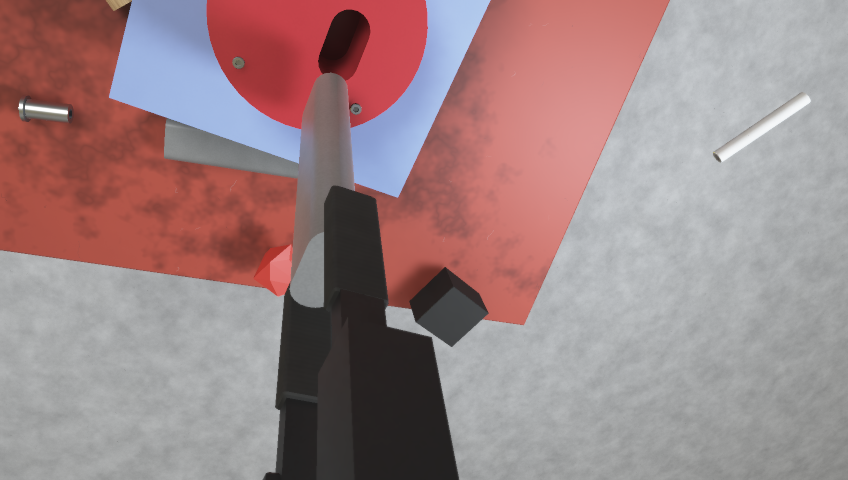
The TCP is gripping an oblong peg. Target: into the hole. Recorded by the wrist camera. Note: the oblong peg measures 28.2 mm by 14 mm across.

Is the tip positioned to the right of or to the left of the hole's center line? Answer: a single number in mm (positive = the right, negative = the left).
-10.6
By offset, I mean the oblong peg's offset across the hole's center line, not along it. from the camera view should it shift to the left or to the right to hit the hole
to the right
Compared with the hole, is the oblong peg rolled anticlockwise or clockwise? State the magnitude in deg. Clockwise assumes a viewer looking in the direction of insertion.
1 degree anticlockwise
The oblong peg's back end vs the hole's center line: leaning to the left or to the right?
Left
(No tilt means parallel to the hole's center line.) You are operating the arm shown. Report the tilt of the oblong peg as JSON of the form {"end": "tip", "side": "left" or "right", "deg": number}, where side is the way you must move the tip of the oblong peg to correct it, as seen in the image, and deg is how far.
{"end": "tip", "side": "left", "deg": 3}
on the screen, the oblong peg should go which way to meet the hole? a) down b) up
b
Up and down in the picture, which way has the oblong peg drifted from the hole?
Down
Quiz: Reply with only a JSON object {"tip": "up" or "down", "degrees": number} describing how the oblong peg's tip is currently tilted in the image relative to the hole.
{"tip": "up", "degrees": 8}
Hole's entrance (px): (344,46)
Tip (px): (324,104)
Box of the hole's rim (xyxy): [318, 9, 370, 81]
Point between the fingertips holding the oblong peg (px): (328,249)
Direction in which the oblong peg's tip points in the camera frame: [-0.13, -0.60, 0.79]
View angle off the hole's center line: 11 degrees
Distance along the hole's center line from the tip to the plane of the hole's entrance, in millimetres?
Can't tell exactly when looking along the axis: about 4 to 32 mm. A side view would settle it.
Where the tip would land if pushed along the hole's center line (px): (323,93)
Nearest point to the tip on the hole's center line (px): (347,54)
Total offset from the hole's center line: 22.3 mm
